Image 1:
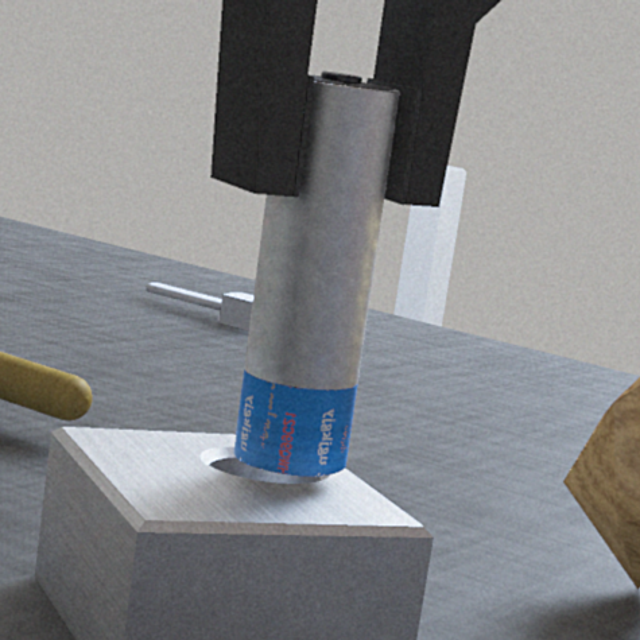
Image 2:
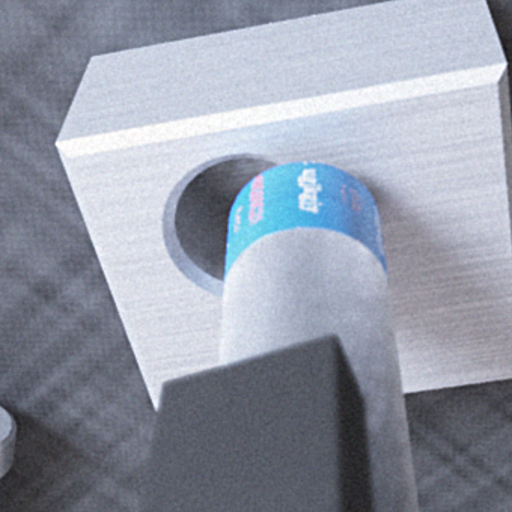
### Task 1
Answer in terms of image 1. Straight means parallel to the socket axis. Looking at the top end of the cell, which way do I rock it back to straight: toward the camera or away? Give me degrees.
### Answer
Away from the camera, 2°
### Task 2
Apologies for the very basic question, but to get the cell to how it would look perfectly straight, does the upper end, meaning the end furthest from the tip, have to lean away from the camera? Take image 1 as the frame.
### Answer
Yes
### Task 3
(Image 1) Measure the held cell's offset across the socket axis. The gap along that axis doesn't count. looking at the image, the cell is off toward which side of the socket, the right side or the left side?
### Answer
the right side
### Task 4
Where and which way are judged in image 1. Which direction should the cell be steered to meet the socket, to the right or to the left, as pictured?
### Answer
It should be steered to the left.
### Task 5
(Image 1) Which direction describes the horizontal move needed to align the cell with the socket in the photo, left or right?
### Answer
Left
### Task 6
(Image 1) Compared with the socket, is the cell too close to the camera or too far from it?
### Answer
Too close
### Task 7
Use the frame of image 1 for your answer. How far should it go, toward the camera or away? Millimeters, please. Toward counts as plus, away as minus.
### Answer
-7.3 mm
